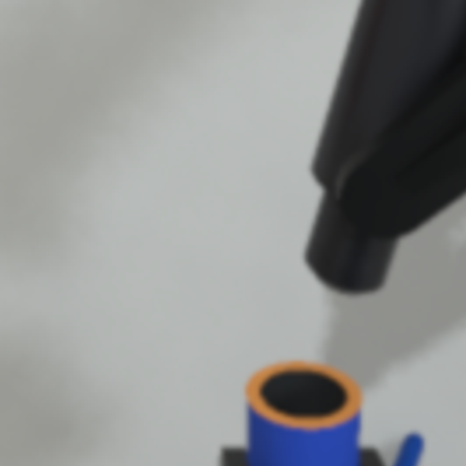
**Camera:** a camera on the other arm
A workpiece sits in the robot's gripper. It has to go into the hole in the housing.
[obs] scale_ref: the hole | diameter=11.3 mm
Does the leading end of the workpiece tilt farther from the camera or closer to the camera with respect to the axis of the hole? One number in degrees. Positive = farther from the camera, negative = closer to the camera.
4

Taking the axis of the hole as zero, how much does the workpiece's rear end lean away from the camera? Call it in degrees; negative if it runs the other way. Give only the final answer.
-4

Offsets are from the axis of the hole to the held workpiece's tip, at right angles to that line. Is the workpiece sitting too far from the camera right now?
Yes

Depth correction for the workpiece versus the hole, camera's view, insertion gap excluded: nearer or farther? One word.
nearer

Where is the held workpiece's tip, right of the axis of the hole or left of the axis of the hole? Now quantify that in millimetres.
right, 4.5 mm

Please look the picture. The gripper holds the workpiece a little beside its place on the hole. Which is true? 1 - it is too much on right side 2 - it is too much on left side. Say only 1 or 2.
1

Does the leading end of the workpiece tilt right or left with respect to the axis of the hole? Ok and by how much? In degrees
left, 14°

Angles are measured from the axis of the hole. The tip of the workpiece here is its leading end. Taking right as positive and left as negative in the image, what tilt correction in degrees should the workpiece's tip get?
14°

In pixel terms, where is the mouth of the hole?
[303, 393]

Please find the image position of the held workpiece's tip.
[341, 277]

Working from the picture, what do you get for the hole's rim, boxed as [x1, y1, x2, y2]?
[259, 369, 347, 419]

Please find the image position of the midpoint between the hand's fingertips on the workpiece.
[345, 179]

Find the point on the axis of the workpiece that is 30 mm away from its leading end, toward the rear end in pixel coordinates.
[407, 71]

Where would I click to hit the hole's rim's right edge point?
[348, 397]

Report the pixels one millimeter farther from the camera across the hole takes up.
4.4

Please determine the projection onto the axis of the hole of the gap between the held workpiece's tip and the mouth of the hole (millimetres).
13.7 mm

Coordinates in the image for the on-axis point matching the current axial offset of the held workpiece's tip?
[304, 295]

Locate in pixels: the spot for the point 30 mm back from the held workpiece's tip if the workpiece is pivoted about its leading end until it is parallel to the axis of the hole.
[345, 55]

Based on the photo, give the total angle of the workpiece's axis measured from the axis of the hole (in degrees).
15°
